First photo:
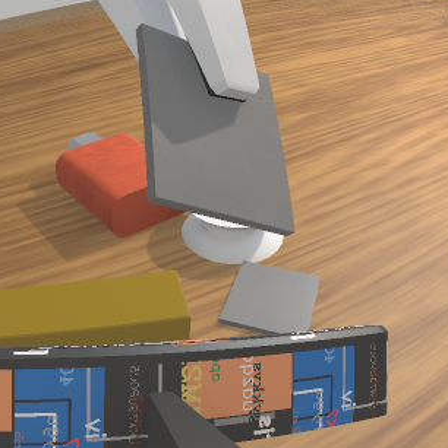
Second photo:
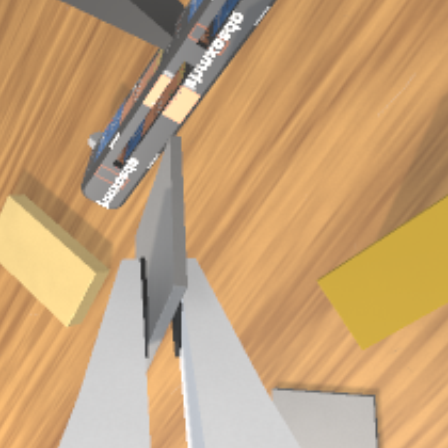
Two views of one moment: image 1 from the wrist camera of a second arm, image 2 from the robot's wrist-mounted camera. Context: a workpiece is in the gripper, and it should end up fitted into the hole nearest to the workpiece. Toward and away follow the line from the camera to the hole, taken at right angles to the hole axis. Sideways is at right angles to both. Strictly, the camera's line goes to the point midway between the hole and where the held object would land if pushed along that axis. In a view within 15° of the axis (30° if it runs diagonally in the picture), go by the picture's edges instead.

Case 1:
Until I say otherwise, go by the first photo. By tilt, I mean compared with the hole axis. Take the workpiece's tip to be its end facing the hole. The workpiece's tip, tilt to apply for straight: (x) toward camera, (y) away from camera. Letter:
y
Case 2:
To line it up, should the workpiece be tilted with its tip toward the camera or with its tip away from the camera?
Tilt it 12° with its tip away from the camera.
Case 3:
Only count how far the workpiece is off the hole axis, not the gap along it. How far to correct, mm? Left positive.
-0.6 mm
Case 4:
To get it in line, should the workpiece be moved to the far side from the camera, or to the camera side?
To the camera side, 7.5 mm.
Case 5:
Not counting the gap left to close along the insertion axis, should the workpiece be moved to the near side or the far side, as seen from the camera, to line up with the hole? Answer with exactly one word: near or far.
near
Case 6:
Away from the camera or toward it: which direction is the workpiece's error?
Away from the camera.
